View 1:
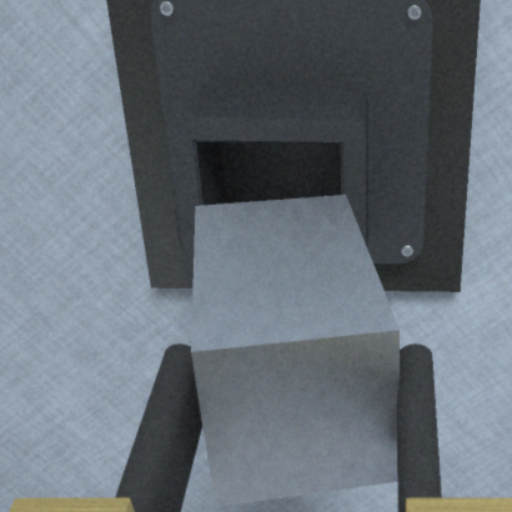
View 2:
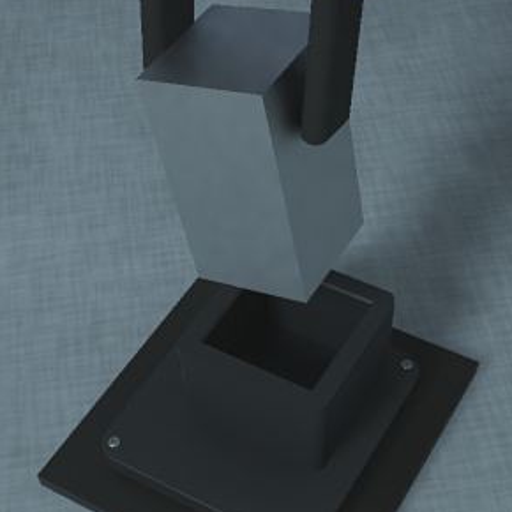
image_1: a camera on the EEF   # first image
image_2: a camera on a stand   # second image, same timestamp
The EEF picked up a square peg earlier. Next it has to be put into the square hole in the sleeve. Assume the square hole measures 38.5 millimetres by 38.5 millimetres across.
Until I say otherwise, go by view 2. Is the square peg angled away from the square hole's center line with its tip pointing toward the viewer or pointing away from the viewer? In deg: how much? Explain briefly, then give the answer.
Tip at [281, 250]
50 mm back along its center line: [246, 96]
If it were straight, that would be at [277, 107]
The difference has a component of 15.0 px away from the viewer
At about 2.53 px/mm, that's 15.0 / 2.53 = 5.9 mm
Its back end leans asin(5.9 / 50) = 7° that way, so its tip points toward the viewer
So: Toward, 7°
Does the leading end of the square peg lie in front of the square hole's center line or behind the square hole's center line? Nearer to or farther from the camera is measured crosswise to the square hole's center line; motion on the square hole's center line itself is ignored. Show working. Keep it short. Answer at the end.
View 2: tip at [281, 250], square hole at [287, 321]
View 1: tip at [277, 266], square hole at [272, 211]
Let g be the gap along the axis, d the offset away from view 2's camera, and s the offset to the right in view 2
s ≈ -1.1 mm
In view 2 it looks 20.8 mm out along the axis: 0.65 g + 0.76 d = 20.8
In view 1 it looks 5.6 mm across the axis (right is positive): 0.78 d - 0.63 s = 5.6
Solving: g = 24.6 mm, d = 6.3 mm
So: Behind
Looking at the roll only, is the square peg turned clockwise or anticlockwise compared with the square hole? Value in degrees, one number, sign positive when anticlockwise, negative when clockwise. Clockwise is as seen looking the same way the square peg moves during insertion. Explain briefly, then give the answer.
Across its tip, its midline runs from [230, 239] to [336, 261]
Matched to the square hole, that would run from [230, 238] to [335, 262]
So it's rolled about 1° anticlockwise
So: 1
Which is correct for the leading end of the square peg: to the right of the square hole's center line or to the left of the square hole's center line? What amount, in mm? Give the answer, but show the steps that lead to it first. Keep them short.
Tip at [281, 250], square hole at [287, 321]
Gap along the axis ≈ 24.7 mm
Pushed straight in, it lands at [283, 306]
Its miss has a component of 3.6 px to the left
Scale that way ≈ 3.19 px/mm
Offset = 3.6 / 3.19 = 1.1 mm
So: Left, 1.1 mm
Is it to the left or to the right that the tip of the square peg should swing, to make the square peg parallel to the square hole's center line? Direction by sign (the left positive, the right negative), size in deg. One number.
9
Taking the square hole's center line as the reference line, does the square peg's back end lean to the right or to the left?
Left
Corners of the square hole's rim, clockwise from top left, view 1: [195, 143], [340, 145], [342, 274], [209, 272]
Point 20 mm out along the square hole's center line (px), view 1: [262, 241]
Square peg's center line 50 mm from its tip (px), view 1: [296, 380]
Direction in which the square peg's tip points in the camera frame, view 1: [-0.20, -0.51, 0.84]
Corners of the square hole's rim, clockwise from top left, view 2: [264, 260], [370, 302], [312, 388], [202, 340]
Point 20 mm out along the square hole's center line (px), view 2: [286, 276]
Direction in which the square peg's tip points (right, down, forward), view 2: [0.19, 0.63, 0.75]
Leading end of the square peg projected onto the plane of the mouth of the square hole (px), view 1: [288, 228]
